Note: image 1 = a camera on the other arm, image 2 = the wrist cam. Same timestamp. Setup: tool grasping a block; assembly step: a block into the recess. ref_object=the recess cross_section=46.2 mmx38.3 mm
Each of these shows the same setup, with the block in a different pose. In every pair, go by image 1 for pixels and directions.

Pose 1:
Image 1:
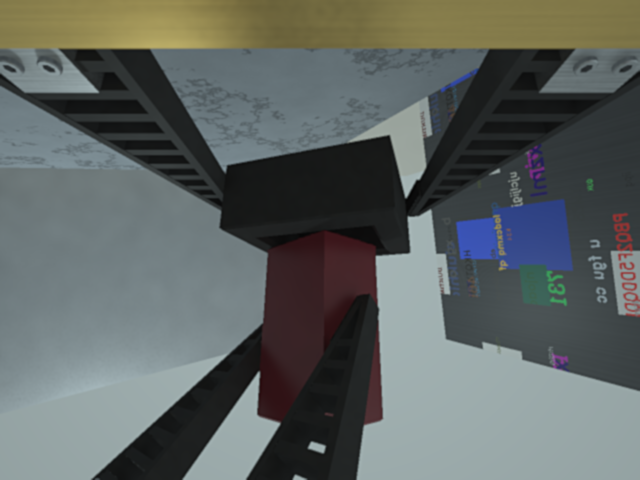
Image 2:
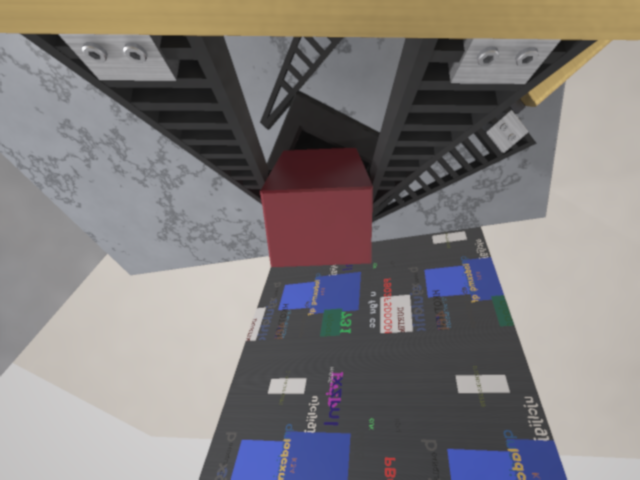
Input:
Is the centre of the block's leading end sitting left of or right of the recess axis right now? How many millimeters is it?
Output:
3.5 mm left

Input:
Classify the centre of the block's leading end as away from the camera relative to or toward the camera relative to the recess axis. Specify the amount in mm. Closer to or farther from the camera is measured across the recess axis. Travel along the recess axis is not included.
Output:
0.2 mm away

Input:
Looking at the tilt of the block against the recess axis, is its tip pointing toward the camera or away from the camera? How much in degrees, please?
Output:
0°

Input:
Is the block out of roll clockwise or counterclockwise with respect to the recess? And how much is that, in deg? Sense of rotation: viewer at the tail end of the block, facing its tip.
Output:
28° counterclockwise
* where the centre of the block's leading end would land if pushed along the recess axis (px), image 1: (320, 246)

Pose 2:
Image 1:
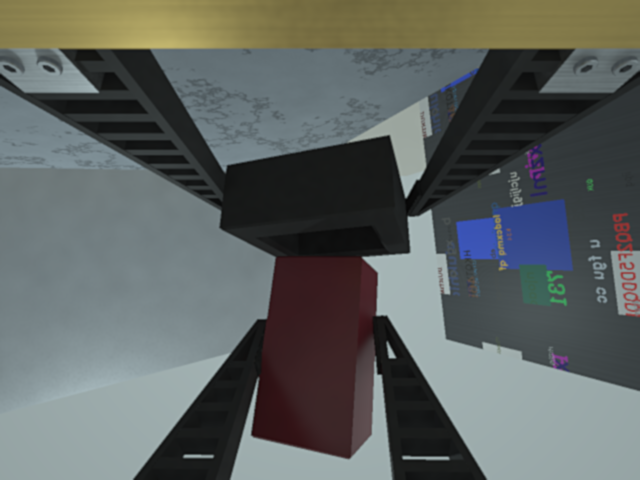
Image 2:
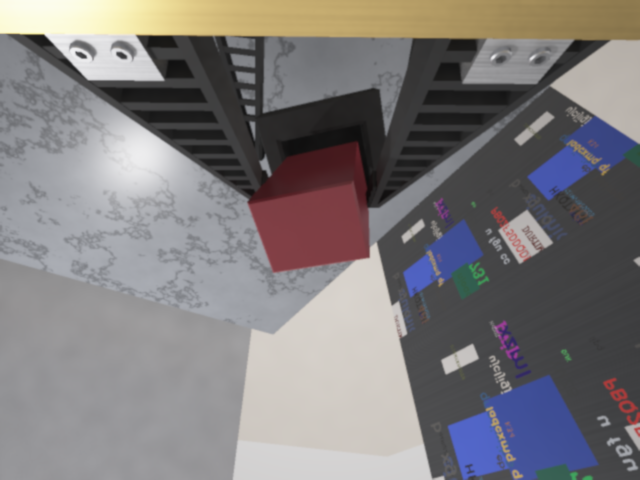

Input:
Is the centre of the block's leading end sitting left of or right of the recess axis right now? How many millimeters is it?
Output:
0.6 mm right

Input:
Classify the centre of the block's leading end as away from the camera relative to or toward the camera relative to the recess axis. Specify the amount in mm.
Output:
3.1 mm away

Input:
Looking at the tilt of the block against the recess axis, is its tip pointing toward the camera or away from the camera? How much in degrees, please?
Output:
1° toward

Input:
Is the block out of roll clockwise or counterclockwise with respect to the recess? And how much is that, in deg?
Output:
2° counterclockwise
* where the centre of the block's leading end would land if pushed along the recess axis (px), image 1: (329, 247)

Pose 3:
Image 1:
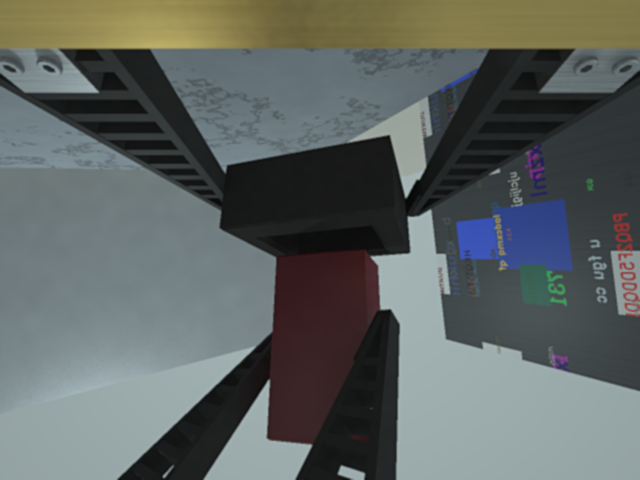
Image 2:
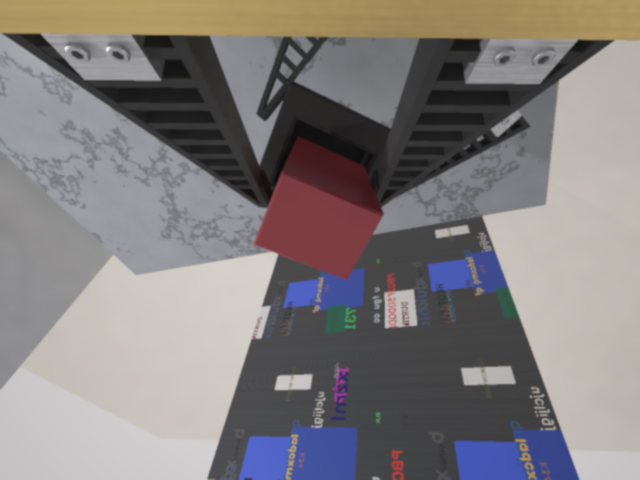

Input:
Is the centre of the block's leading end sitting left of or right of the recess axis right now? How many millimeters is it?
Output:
0.9 mm right

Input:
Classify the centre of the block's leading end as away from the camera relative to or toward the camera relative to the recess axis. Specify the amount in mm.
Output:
2.7 mm away

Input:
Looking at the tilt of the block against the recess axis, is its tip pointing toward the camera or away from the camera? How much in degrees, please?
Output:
0°

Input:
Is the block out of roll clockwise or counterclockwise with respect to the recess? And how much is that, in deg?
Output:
0°
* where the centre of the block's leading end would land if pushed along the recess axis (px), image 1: (330, 247)

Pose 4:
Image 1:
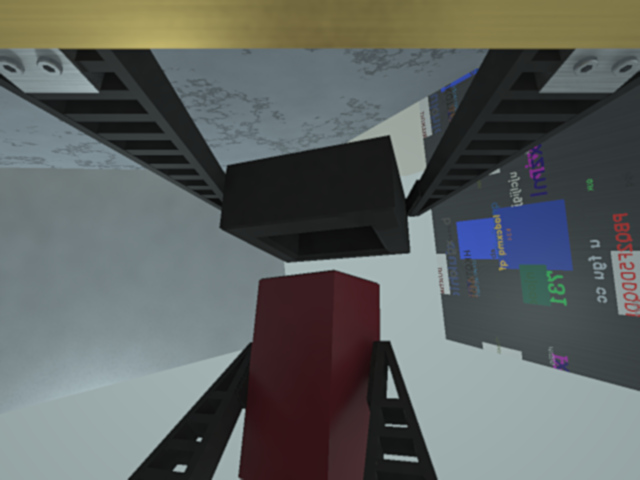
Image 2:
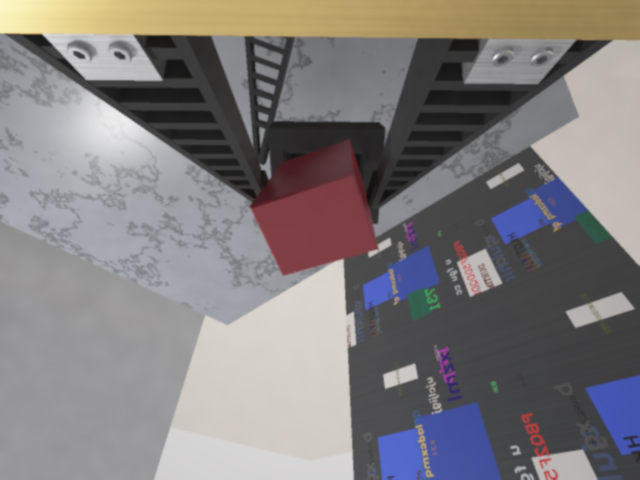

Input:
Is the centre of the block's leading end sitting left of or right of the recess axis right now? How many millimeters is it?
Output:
3.6 mm left

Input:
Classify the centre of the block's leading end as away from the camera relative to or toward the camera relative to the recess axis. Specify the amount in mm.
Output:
9.5 mm toward

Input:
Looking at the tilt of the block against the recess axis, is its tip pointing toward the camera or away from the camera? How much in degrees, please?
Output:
0°

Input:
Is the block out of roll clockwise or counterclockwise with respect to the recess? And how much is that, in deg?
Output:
20° counterclockwise
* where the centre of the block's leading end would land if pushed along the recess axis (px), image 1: (319, 239)

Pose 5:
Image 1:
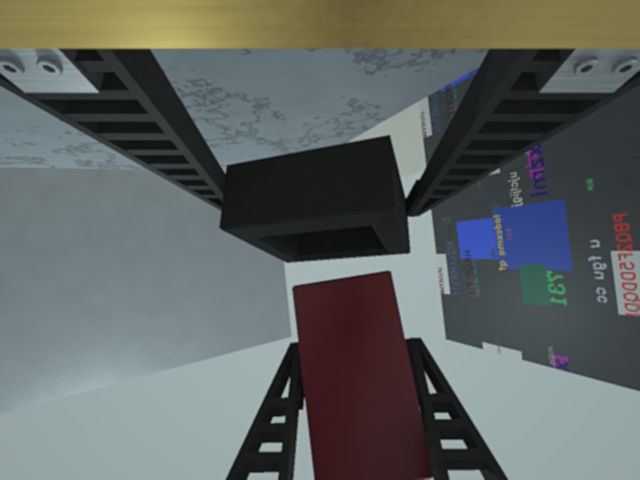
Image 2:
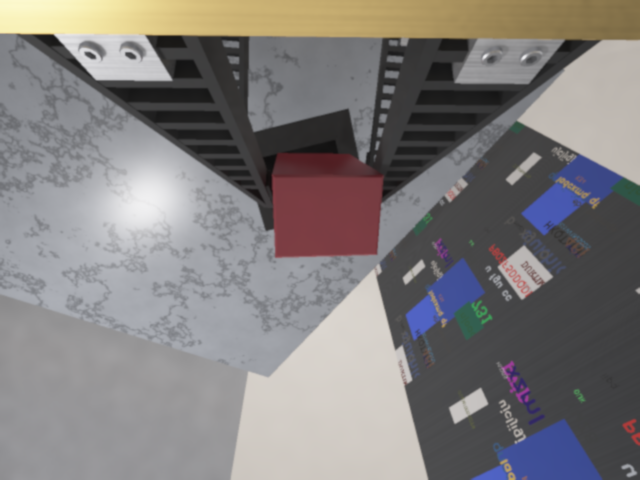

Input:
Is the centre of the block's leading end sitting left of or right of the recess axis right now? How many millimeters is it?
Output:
6.1 mm right

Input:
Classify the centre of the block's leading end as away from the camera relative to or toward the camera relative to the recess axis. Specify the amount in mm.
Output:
2.1 mm toward

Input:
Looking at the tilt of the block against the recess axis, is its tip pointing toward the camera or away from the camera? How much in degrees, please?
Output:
2° toward

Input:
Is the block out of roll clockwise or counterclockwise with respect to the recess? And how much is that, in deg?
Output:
14° clockwise
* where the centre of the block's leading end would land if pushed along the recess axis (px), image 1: (341, 244)

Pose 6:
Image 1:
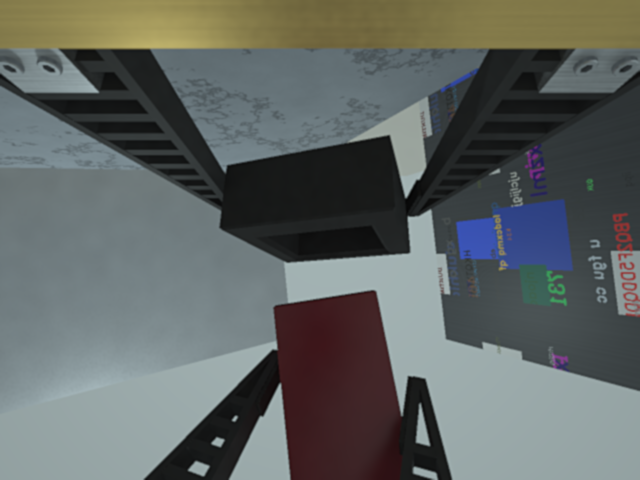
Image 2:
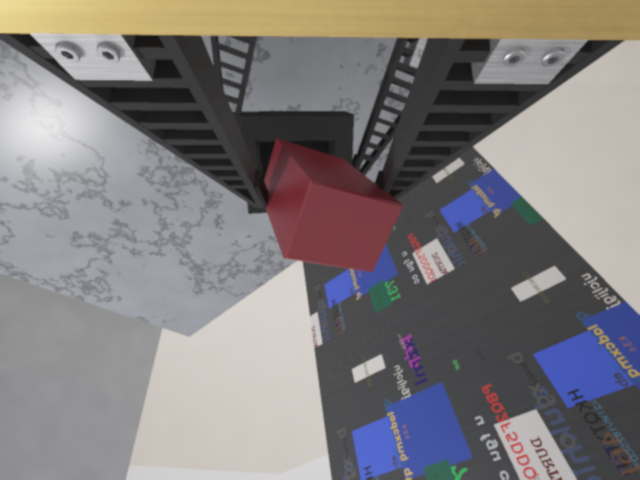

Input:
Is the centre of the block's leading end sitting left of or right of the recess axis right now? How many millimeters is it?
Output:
1.4 mm left

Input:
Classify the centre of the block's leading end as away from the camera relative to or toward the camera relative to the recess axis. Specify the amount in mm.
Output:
4.4 mm toward

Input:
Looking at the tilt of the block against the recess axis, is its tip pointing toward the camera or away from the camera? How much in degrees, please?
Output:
0°

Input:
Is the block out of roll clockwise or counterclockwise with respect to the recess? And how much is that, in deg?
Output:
20° clockwise
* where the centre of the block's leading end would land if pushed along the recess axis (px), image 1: (325, 243)
